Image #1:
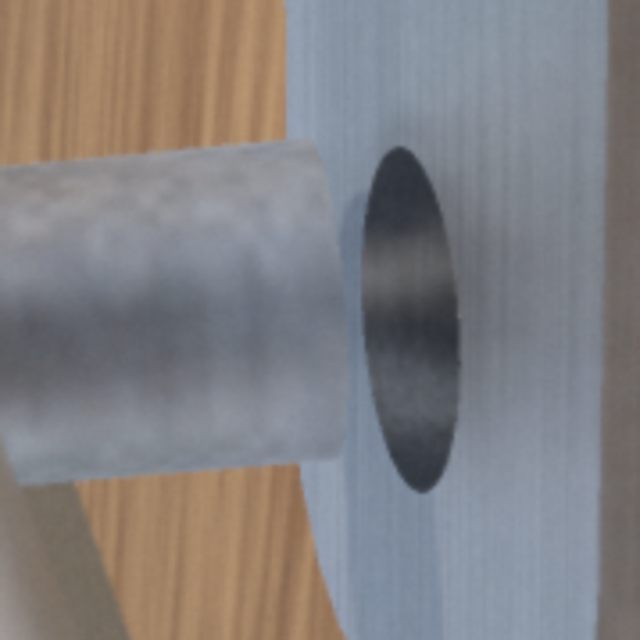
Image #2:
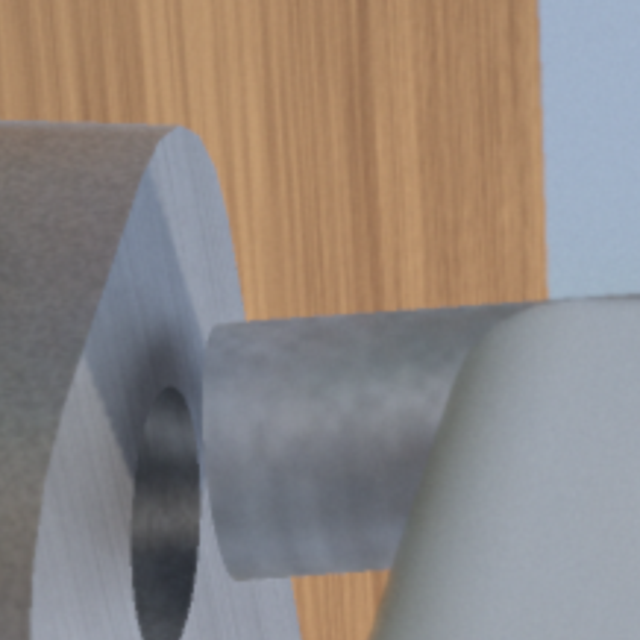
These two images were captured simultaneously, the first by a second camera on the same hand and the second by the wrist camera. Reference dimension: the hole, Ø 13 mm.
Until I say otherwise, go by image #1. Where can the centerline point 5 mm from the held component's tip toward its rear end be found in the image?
(187, 310)
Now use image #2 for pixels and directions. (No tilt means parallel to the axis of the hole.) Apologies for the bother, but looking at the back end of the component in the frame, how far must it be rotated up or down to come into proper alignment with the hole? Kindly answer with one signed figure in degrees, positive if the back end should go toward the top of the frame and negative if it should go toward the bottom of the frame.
-5.9°
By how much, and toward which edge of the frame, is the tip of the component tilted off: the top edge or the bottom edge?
5.9° toward the bottom edge
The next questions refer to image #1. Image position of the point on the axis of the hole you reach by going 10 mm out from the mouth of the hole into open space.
(139, 340)
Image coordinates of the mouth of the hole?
(408, 320)
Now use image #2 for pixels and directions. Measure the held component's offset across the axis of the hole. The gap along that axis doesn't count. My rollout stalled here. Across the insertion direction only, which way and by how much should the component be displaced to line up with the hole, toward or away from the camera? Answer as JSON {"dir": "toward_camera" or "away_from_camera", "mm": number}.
{"dir": "toward_camera", "mm": 3.3}
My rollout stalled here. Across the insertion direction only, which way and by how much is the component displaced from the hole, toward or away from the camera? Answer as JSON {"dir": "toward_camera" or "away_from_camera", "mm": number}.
{"dir": "away_from_camera", "mm": 3.3}
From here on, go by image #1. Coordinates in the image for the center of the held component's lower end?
(320, 298)
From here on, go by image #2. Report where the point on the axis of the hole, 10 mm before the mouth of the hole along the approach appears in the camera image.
(380, 529)
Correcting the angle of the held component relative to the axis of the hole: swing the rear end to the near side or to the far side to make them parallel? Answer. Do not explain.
Near side
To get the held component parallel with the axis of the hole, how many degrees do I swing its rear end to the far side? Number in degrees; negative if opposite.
-2.7
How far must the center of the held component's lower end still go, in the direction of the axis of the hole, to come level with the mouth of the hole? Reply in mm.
2.0 mm
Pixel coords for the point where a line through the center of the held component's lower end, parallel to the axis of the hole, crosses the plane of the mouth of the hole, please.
(186, 451)
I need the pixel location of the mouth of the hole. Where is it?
(167, 523)
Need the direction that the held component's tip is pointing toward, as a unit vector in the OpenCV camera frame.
[-1.00, 0.07, -0.07]
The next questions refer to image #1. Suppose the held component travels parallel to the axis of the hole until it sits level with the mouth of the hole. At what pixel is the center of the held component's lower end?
(373, 295)
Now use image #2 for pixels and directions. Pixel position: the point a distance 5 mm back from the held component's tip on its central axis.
(333, 444)
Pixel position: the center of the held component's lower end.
(228, 452)
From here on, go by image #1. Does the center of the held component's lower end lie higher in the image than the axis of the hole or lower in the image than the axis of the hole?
Higher
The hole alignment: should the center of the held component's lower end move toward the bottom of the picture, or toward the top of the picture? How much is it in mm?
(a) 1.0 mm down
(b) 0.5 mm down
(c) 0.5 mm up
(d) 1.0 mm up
a
